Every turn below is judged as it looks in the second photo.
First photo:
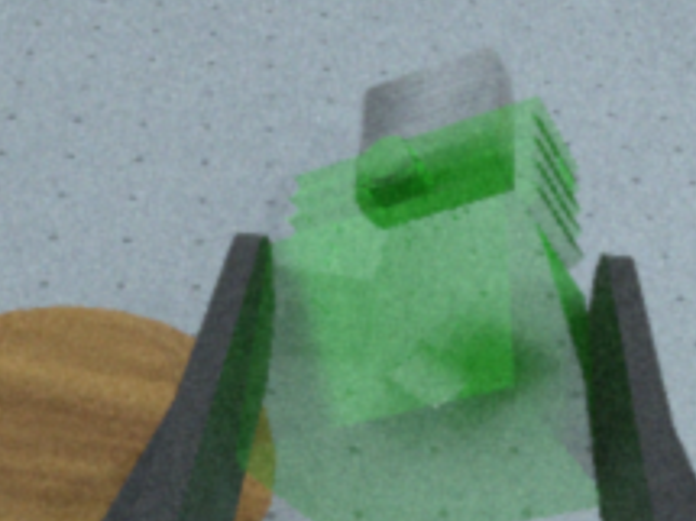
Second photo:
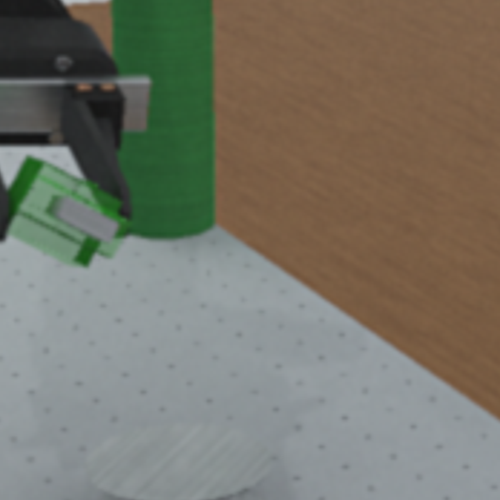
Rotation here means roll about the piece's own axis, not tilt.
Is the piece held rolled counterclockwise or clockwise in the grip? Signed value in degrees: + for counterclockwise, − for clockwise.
-28.5

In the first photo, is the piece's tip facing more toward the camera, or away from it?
away

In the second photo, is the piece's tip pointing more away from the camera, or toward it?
toward
